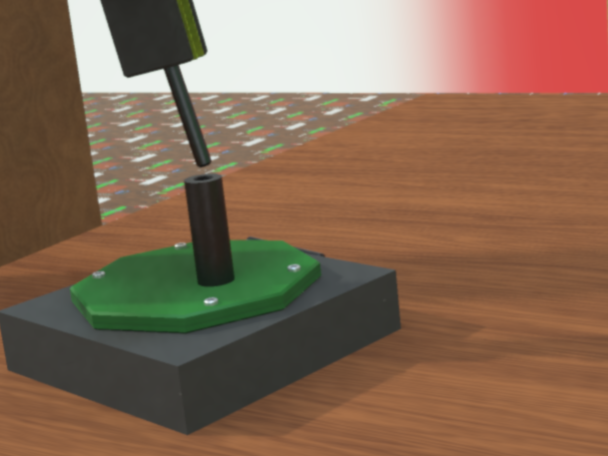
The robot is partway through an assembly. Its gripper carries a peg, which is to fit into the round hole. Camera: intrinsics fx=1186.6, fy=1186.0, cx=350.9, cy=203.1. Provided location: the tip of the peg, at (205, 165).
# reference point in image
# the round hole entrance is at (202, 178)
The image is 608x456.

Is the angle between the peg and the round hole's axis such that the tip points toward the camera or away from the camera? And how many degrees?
toward, 6°

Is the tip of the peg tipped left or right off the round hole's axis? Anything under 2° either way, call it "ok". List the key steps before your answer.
Tip at (205, 165)
30 mm back along its center line: (173, 74)
If it were straight, that would be at (192, 70)
The difference has a component of 19.5 px left
At about 3.28 px/mm, that's 19.5 / 3.28 = 5.9 mm
Its back end leans asin(5.9 / 30) = 11° that way, so its tip points right
Final answer: right
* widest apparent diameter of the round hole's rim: 17 px
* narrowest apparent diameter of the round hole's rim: 4 px
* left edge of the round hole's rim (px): (194, 179)
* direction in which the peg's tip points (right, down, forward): [0.30, 0.94, 0.17]
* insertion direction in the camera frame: [0.09, 0.96, 0.25]
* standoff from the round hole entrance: 3.8 mm
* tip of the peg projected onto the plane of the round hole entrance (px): (206, 177)
